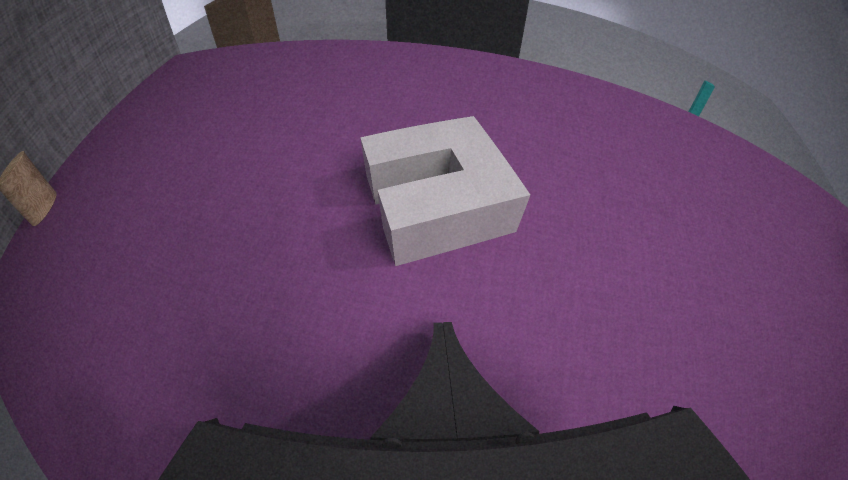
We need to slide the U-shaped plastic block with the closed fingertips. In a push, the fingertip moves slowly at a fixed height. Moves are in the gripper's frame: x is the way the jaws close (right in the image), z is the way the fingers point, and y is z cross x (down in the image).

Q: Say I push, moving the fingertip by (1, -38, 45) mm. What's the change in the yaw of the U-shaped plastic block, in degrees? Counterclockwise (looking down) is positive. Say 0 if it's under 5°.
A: 0

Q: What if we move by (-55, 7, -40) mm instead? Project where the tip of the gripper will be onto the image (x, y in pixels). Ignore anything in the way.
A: (301, 395)

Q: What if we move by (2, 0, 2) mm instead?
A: (445, 330)

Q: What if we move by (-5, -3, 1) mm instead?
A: (432, 326)

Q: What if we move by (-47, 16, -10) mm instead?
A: (340, 370)
